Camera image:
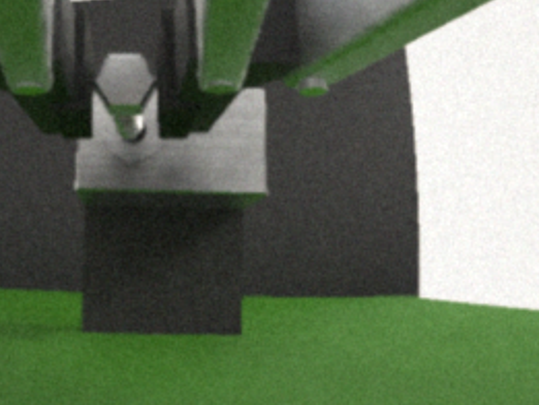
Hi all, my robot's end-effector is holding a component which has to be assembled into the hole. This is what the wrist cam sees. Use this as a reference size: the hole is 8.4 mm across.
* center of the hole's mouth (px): (133, 130)
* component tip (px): (127, 126)
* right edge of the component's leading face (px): (141, 126)
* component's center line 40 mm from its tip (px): (124, 82)
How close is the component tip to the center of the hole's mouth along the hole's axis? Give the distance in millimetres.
Can't tell exactly from nearly end-on: about 3 to 22 mm. A look from the side would settle it.
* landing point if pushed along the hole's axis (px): (128, 136)
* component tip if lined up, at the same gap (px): (133, 120)
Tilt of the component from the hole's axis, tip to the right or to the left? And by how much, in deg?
right, 1°
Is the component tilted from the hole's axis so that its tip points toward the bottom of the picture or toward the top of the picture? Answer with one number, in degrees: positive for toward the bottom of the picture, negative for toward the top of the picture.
-1
